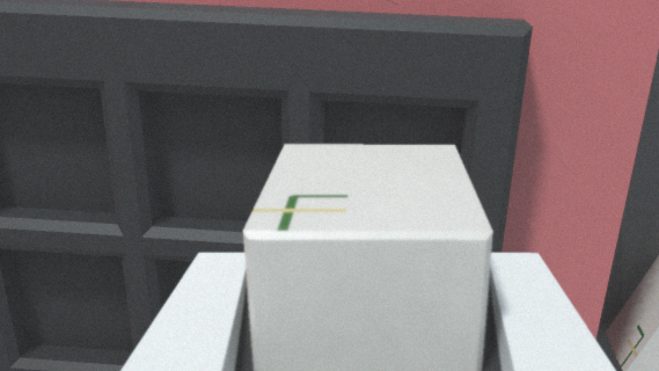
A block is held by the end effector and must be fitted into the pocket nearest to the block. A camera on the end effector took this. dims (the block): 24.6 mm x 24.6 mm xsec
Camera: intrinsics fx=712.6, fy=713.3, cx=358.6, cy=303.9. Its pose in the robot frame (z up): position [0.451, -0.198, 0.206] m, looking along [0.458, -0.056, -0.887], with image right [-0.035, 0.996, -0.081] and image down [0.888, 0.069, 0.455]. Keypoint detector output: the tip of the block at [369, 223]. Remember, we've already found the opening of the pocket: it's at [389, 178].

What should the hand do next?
Swing the block's tail end 3° left, pivoting on its tip. Twist it 2° clockwise, as seen from its tail end. Shift the block 2.2 mm right and 6.5 mm to the far side. Then push it straight in.
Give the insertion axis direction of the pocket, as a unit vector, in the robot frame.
[0.00, 0.00, -1.00]
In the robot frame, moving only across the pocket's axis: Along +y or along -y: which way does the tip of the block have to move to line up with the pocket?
+y
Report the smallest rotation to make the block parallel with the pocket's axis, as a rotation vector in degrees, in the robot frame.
[4, 2, 0]
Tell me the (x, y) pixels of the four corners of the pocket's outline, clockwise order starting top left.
[319, 102], [468, 110], [453, 249], [317, 240]
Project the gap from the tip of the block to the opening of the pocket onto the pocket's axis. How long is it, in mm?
45.4 mm
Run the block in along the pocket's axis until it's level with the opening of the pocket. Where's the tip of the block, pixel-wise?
[384, 147]
